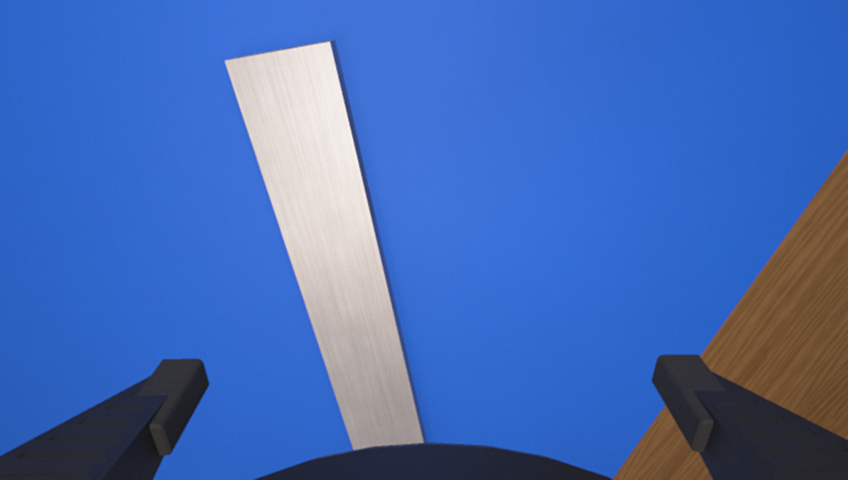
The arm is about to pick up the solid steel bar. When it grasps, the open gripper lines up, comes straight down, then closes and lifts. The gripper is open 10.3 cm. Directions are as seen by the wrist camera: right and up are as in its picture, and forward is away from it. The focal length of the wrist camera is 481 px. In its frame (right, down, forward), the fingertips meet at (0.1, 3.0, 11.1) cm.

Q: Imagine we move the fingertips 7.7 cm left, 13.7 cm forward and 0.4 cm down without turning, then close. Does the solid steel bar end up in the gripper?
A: No.

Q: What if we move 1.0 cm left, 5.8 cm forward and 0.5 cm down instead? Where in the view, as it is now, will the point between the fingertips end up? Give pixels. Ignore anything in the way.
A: (398, 339)

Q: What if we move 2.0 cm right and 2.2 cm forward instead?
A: (502, 348)

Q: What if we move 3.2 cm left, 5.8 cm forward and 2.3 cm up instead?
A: (336, 259)

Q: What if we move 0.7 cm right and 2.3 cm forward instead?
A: (454, 347)

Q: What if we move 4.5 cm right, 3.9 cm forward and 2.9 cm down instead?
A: (571, 427)

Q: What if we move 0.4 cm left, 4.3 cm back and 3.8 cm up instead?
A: (401, 186)
